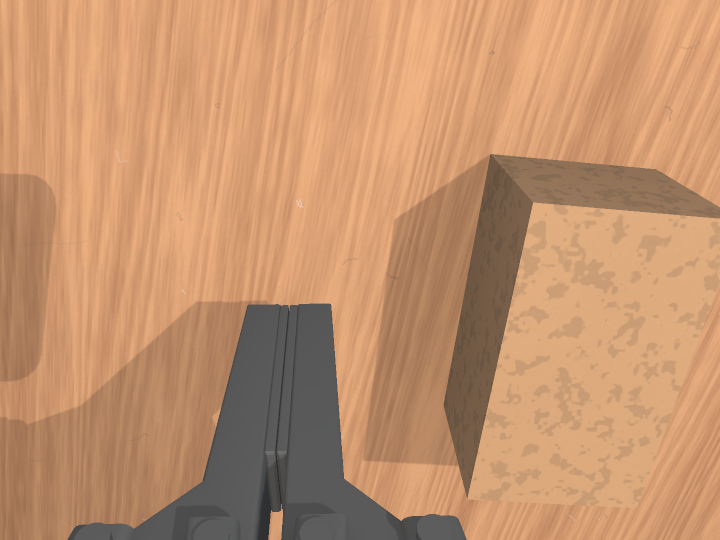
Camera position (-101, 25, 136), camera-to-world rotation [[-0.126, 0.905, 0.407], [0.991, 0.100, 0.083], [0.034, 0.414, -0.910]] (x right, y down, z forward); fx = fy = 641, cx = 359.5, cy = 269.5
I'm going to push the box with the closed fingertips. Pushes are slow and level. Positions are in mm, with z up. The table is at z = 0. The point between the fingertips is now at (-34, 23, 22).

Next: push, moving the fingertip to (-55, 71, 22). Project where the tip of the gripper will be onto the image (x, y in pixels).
(547, 265)

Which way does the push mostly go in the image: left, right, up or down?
right

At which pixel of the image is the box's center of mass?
(563, 330)

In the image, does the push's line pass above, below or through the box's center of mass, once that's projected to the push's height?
Above it

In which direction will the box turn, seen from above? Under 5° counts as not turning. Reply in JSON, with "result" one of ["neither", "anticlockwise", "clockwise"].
{"result": "clockwise"}

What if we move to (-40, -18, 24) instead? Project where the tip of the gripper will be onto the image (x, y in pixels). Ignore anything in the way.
(80, 293)

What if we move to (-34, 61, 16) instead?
(467, 335)

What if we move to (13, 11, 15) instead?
(228, 482)

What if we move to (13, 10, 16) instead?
(222, 483)
